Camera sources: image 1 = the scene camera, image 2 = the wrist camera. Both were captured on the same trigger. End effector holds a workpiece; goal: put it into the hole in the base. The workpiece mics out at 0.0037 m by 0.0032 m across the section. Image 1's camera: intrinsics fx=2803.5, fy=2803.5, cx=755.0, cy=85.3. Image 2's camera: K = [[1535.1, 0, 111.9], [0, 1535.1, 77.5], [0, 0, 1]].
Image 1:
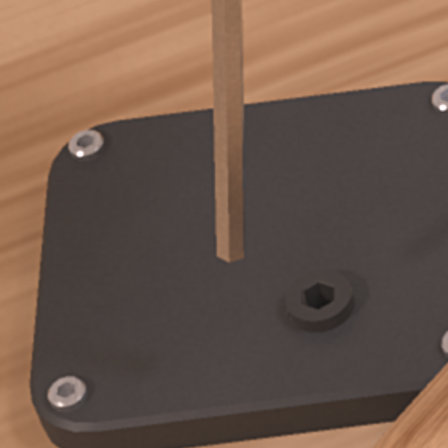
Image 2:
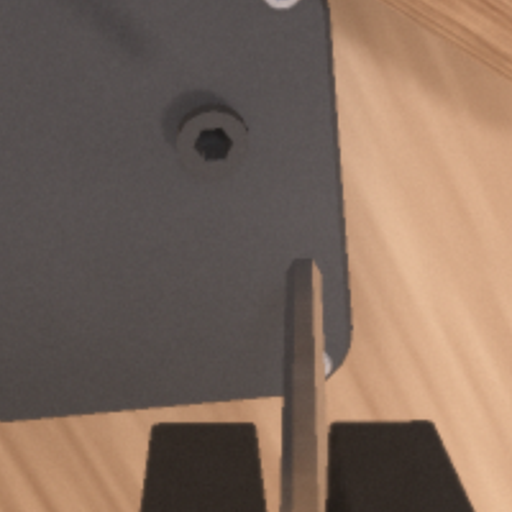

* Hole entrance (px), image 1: [318, 295]
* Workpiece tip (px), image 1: [231, 253]
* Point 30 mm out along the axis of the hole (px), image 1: [273, 139]
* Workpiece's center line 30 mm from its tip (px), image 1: [228, 67]
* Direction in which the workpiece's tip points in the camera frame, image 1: [-0.11, 0.76, 0.65]
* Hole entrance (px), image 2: [213, 145]
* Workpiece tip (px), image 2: [303, 272]
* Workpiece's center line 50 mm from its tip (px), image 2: [304, 486]
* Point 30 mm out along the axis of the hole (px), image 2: [227, 269]
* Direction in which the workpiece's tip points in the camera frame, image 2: [0.12, -0.20, 0.97]
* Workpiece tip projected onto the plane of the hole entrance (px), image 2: [286, 192]
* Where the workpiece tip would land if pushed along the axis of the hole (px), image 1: [262, 351]
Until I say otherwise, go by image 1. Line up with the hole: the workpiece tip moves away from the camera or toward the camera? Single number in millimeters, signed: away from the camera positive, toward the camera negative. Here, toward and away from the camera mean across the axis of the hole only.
+6
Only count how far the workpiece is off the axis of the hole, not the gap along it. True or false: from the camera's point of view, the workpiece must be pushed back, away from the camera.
True
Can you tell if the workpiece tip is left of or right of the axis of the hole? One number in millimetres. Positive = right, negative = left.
-9
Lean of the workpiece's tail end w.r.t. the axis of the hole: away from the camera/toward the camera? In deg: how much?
Away, 2°
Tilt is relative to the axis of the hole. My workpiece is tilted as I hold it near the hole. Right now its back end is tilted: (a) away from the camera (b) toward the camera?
a
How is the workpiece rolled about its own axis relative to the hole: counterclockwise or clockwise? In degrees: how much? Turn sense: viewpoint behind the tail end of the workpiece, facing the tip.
Clockwise, 6°
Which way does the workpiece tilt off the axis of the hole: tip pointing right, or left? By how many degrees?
Left, 12°
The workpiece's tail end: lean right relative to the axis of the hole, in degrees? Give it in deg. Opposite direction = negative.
+12
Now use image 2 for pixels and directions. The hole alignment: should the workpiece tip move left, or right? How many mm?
Left, 8 mm
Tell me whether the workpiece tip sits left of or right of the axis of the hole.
Right
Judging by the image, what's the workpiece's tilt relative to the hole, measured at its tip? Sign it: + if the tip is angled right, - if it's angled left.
4°
